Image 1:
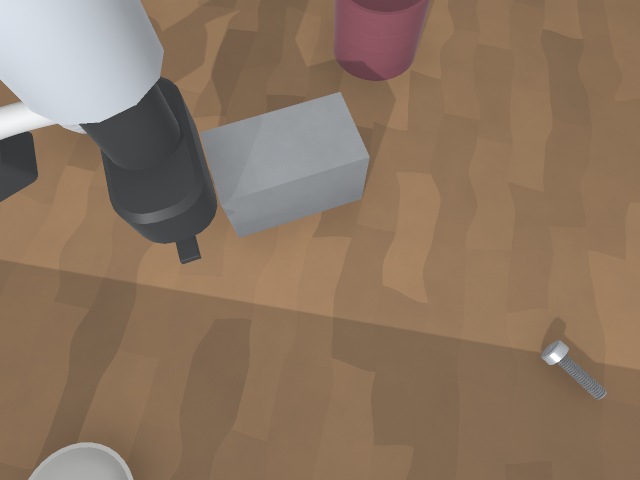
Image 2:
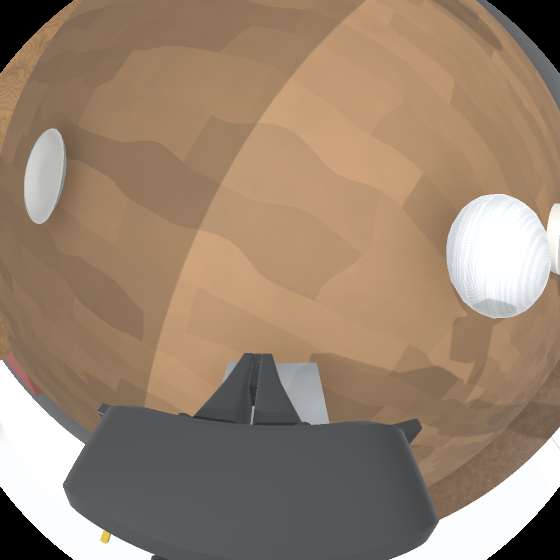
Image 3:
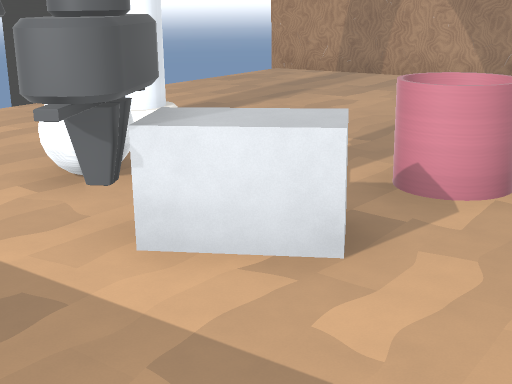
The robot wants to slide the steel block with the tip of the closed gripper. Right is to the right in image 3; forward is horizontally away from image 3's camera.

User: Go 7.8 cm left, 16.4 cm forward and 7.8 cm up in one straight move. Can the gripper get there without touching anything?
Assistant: Yes
